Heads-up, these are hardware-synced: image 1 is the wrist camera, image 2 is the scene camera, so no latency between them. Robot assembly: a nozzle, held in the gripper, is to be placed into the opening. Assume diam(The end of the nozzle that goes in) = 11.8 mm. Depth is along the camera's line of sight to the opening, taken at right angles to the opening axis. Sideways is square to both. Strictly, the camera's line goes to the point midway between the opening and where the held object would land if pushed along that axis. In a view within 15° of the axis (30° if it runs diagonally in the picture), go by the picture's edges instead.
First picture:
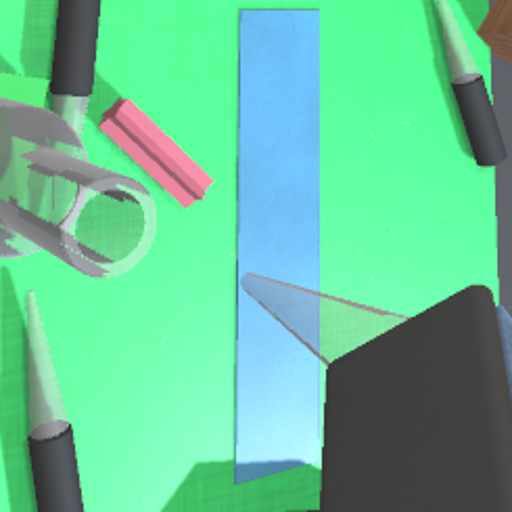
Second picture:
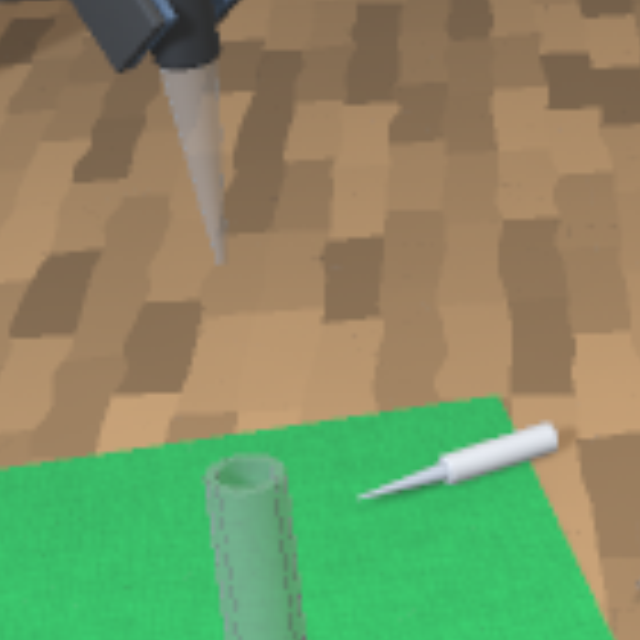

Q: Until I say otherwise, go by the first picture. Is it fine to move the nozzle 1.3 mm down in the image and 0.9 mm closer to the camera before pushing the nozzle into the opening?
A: No. Swing the nozzle's rear end 2° up in the image, pivoting on its tip. Then make that move, and slide it straight in.
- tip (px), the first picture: [247, 281]
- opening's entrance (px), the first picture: [110, 226]
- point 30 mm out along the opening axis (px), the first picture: [177, 258]
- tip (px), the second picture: [221, 261]
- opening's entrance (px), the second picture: [245, 473]
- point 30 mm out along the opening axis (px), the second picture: [229, 351]
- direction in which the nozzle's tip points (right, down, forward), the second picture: [0.11, 0.87, 0.48]
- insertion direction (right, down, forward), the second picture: [0.07, 0.87, 0.48]
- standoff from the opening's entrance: 51.5 mm
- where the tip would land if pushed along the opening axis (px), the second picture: [248, 475]
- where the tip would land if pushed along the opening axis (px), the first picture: [118, 221]
